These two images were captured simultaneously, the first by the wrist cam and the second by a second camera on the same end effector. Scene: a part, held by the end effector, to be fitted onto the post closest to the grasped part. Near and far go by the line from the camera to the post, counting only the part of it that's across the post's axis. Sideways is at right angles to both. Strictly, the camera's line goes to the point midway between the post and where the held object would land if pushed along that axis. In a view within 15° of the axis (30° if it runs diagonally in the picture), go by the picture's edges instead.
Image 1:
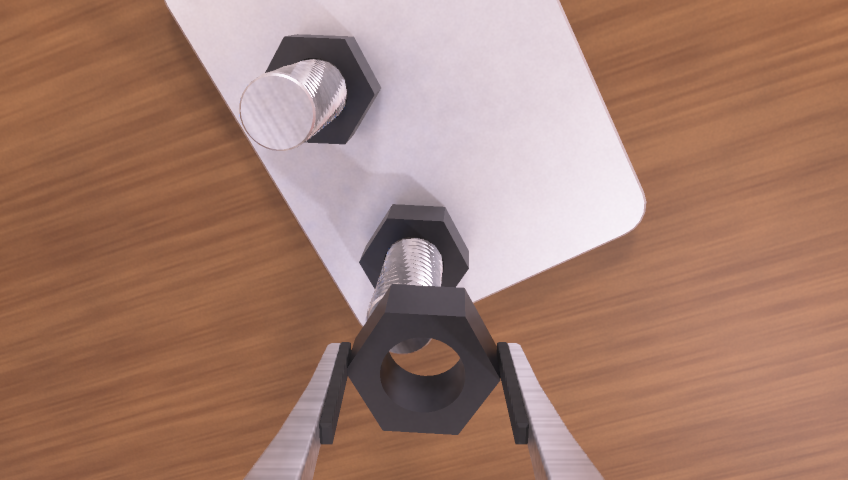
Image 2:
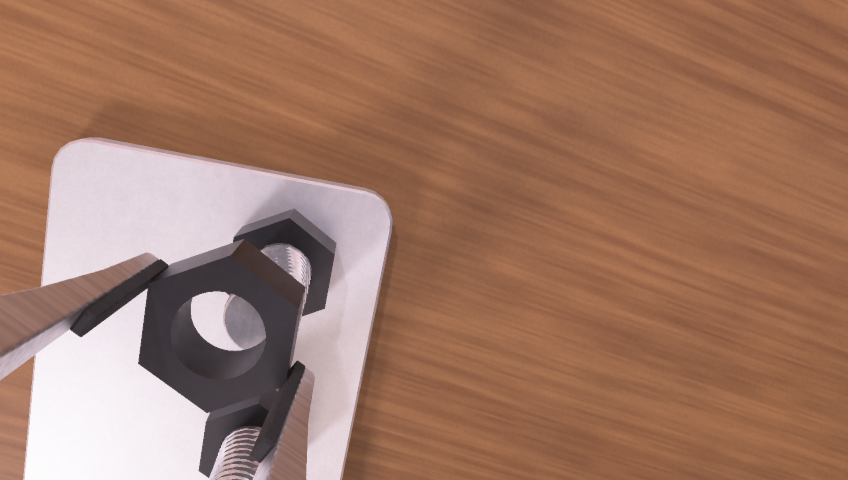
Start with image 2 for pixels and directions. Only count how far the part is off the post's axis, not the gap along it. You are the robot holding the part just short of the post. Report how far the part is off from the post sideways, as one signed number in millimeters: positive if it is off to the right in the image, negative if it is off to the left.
-5.5 mm

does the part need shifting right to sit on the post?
yes

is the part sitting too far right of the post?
no

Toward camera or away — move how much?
1.9 mm away from the camera.

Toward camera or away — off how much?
1.9 mm toward the camera.
